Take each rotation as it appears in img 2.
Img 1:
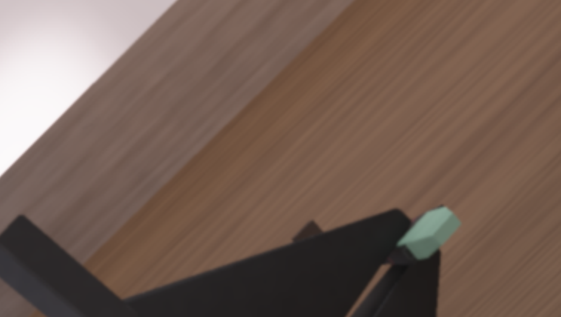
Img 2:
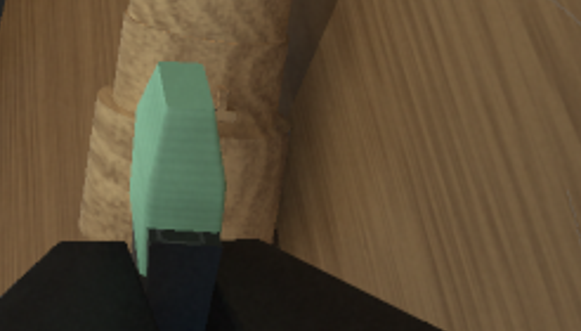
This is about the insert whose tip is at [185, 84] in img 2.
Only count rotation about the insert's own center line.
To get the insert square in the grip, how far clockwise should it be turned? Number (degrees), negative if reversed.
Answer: -5
